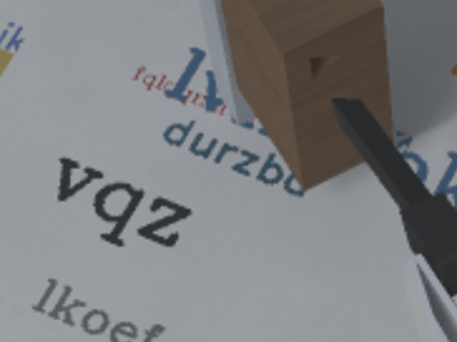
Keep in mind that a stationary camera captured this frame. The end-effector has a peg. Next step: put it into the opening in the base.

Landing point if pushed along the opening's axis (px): (316, 66)
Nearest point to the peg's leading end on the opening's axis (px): (347, 104)
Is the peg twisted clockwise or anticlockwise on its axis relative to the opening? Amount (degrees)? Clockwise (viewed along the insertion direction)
Unclear from this view: somewhere between 20 degrees clockwise and 14 degrees anticlockwise. I'd look again from closer, or from another side.
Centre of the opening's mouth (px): (321, 64)
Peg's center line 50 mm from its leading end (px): (417, 208)
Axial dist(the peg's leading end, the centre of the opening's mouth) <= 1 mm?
No
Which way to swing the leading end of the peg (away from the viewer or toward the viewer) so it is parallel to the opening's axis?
Toward
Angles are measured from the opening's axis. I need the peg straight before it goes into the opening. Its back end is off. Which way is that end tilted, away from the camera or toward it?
Toward the camera.
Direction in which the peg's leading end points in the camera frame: [-0.39, -0.60, 0.70]
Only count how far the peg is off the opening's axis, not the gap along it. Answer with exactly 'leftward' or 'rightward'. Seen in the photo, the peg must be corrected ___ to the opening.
rightward
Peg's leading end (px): (342, 106)
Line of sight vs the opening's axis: 59 degrees
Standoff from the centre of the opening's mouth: 13.5 mm
